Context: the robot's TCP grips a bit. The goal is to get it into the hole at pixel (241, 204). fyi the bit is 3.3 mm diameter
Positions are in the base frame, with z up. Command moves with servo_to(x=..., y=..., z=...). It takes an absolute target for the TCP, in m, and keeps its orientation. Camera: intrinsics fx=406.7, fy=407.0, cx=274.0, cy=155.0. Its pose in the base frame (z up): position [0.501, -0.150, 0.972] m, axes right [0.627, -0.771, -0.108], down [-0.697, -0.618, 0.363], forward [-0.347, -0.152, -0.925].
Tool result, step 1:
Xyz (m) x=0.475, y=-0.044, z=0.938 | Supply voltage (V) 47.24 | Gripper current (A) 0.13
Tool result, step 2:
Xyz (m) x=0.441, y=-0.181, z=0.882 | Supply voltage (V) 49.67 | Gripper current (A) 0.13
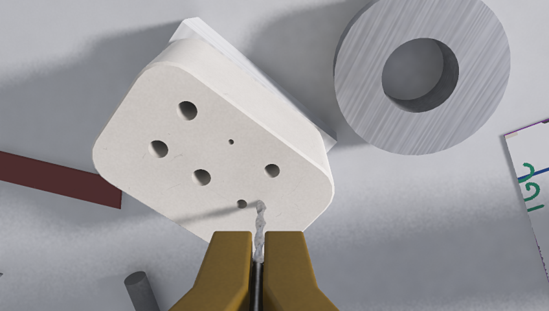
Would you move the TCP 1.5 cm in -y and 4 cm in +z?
servo_to(x=0.441, y=-0.196, z=0.922)
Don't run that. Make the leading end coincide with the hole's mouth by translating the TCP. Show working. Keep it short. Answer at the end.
Now at x=0.441, y=-0.181, z=0.882
Move by x=-0.004, y=0.005, z=0.001
x: 0.441 - 0.004 = 0.437
y: -0.181 + 0.005 = -0.176
z: 0.882 + 0.001 = 0.883
=> servo_to(x=0.437, y=-0.176, z=0.883)
